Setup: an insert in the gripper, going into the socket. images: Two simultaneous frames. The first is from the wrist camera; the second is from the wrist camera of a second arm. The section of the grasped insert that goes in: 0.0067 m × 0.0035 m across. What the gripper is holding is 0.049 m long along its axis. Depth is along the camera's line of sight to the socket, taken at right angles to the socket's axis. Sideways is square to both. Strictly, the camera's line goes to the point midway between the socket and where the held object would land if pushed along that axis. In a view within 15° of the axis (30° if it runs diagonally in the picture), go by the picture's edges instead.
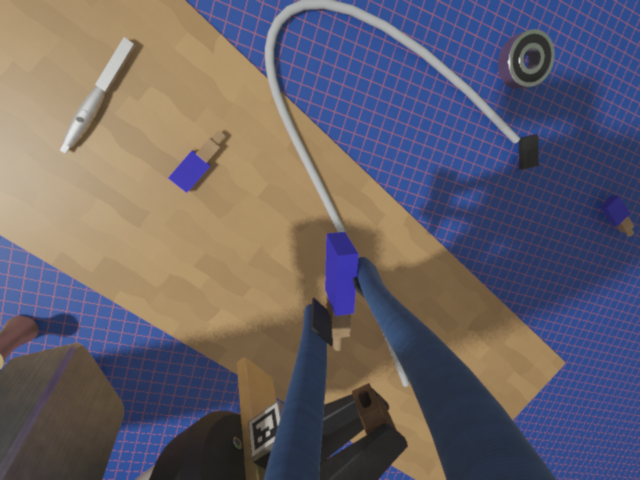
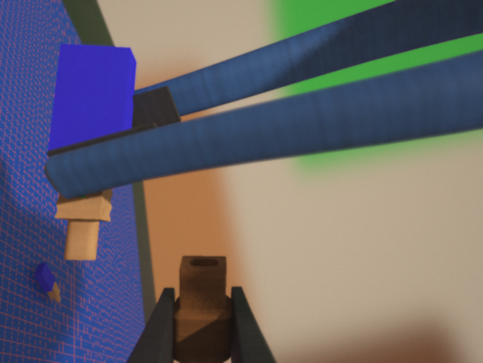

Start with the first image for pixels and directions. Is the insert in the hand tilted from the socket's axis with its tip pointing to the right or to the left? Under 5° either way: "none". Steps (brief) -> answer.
Tip at (336, 345)
30 mm back along its center line: (339, 287)
If it were straight, that would be at (309, 295)
The difference has a component of 30.6 px to the right
At about 2.66 px/mm, that's 30.6 / 2.66 = 11.5 mm
Its rear end leans asin(11.5 / 30) = 23° that way, so its tip points to the left
So: left

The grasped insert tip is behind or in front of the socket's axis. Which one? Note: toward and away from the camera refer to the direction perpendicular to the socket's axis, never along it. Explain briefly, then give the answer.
The first image: tip at (336, 345), socket at (364, 398)
The second image: tip at (79, 259), socket at (203, 262)
Let g be the gap along the axis, d the offset away from the first image's camera, and s the offset to the right in the first image
s ≈ 0.6 mm
In the first image it looks 23.2 mm out along the axis: 0.57 g + 0.82 d = 23.2
In the second image it looks 0.8 mm out along the axis: 0.9 g - 0.03 d + 0.42 s = 0.8
Solving: g = 1.5 mm, d = 27.2 mm
So: behind
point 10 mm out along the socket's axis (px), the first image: (356, 382)
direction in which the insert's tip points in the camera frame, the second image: [-0.03, 0.98, -0.18]
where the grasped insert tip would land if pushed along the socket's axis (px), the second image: (80, 266)
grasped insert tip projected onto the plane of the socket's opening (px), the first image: (338, 347)

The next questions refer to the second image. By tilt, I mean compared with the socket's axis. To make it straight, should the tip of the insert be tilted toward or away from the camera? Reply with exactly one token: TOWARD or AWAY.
AWAY
